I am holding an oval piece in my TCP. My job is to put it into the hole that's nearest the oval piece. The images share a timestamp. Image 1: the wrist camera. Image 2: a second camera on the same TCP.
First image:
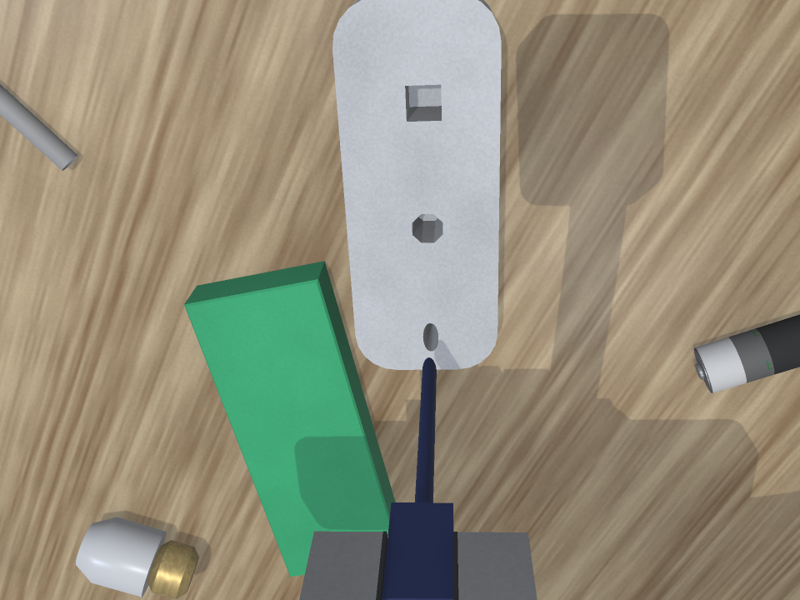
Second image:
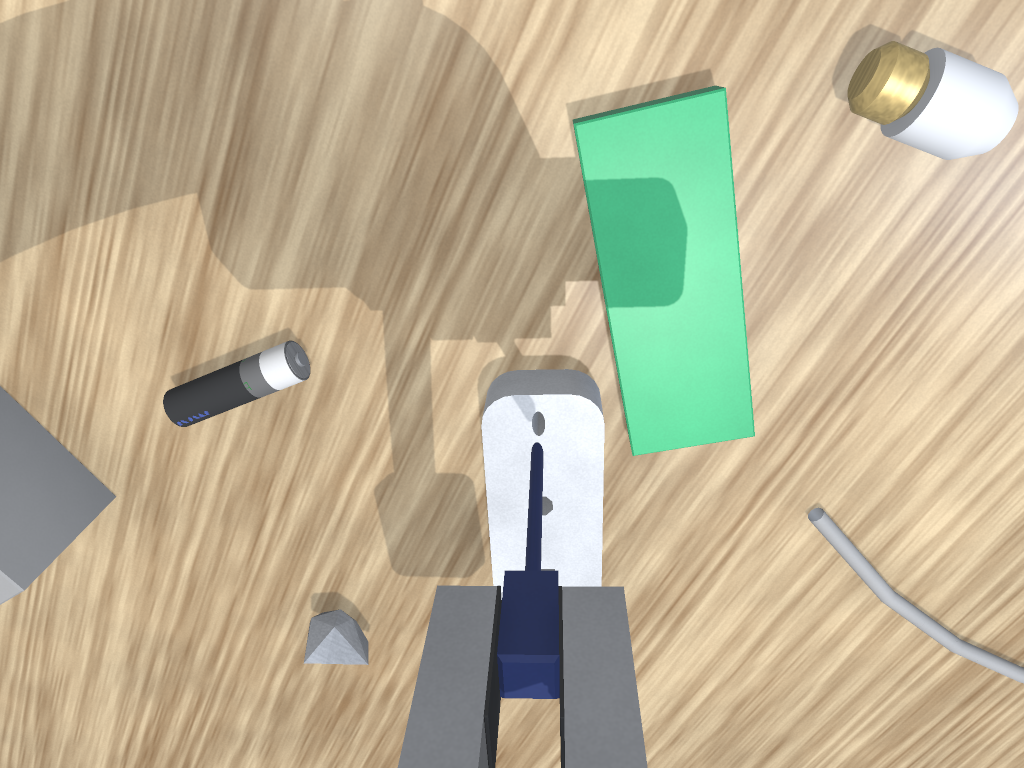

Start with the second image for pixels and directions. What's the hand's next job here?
It's lined up and straight, so push it straight in.
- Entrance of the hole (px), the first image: (430, 337)
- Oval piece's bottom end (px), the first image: (429, 371)
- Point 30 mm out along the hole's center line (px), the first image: (428, 396)
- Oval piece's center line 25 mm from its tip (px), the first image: (427, 427)
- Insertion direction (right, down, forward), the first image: [0.06, -0.44, 0.89]
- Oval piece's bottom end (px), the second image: (537, 453)
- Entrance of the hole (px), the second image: (538, 423)
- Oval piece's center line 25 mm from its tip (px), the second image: (535, 504)
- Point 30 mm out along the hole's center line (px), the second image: (536, 476)
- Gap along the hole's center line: 18 mm
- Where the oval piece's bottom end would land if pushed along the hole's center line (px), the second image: (538, 423)
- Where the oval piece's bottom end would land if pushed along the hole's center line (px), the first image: (430, 337)
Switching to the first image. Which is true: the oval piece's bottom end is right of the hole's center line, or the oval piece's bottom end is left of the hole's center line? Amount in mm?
0 mm
